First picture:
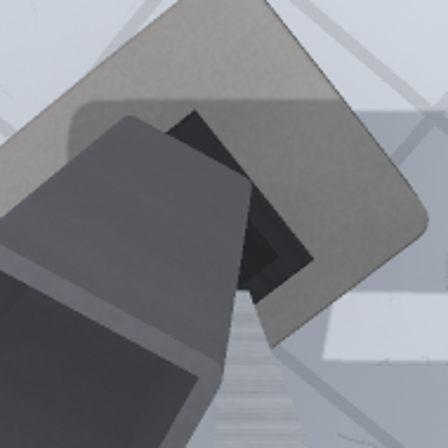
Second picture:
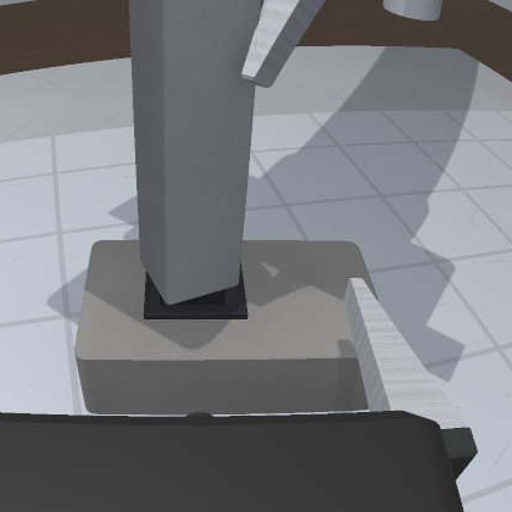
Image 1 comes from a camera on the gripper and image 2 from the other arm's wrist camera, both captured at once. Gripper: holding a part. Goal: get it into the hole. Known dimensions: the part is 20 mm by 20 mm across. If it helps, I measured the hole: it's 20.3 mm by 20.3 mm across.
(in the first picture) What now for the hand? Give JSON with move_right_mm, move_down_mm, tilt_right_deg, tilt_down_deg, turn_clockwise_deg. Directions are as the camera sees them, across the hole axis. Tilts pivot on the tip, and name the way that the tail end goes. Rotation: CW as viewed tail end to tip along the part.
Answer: {"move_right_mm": 2.5, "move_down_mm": 6.3, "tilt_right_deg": 0, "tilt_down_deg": 0, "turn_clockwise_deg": 23}
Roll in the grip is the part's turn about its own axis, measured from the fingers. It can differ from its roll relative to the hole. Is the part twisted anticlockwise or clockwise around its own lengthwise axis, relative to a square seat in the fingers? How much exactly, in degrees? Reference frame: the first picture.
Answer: clockwise, 28.9°
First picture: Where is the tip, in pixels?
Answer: x=155, y=211
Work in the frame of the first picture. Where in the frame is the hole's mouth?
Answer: x=179, y=244
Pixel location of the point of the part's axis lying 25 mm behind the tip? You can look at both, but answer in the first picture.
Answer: x=135, y=245
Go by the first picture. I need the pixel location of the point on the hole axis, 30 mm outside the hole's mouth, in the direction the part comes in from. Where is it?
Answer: x=160, y=291
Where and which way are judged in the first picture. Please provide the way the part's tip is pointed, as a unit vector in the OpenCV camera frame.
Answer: [0.03, -0.25, 0.97]
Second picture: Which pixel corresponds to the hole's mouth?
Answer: x=194, y=278
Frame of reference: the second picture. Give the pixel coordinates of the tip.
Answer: x=188, y=270
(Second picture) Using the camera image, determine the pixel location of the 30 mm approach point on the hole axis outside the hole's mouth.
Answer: x=197, y=186
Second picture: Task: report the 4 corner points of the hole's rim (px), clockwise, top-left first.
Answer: x=158, y=255, x=228, y=255, x=234, y=304, x=157, y=304
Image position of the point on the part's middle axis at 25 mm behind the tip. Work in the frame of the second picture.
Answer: x=189, y=188
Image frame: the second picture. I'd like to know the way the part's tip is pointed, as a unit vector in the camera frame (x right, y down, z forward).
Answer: [0.00, 0.73, 0.68]
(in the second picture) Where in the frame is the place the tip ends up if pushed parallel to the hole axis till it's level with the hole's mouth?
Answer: x=188, y=295
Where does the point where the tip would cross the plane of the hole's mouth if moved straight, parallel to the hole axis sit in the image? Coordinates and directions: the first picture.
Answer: x=161, y=201
